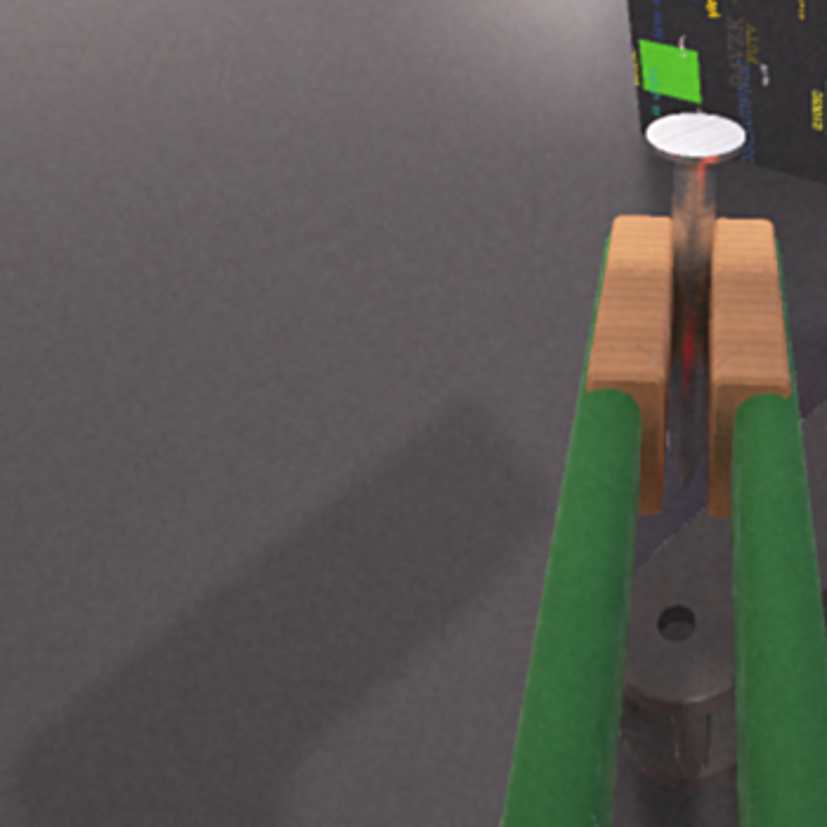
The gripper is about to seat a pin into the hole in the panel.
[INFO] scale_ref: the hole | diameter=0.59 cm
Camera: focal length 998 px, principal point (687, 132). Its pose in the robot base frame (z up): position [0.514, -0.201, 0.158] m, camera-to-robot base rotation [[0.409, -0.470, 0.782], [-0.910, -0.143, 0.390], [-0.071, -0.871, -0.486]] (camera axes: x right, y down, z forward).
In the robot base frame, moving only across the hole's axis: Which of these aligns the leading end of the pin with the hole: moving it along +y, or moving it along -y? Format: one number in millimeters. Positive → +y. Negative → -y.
1.0
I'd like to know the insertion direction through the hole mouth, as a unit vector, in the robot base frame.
[0.00, 0.00, -1.00]
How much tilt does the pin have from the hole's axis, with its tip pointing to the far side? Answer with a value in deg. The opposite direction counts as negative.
-4
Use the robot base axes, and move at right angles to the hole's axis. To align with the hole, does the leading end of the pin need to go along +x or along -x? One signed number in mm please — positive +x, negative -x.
-5.1
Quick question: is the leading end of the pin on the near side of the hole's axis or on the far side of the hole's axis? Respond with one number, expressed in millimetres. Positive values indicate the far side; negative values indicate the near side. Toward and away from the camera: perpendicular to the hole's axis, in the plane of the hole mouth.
3.9
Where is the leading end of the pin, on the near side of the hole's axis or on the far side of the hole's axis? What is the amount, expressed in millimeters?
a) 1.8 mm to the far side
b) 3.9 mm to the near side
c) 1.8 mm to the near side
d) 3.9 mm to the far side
d
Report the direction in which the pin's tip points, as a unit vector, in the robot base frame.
[-0.11, 0.06, -0.99]
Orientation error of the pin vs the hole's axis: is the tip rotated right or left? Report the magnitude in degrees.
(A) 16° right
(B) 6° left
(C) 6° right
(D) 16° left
B
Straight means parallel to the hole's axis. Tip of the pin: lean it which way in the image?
Right
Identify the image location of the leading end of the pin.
(685, 488)
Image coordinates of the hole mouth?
(676, 623)
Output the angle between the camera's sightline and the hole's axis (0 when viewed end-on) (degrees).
35
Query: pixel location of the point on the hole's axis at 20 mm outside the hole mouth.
(665, 531)
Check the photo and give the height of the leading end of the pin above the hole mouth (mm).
23.6
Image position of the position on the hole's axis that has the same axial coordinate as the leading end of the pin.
(663, 513)
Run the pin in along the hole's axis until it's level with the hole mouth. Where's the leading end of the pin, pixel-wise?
(696, 596)
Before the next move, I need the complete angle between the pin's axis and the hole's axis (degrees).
7
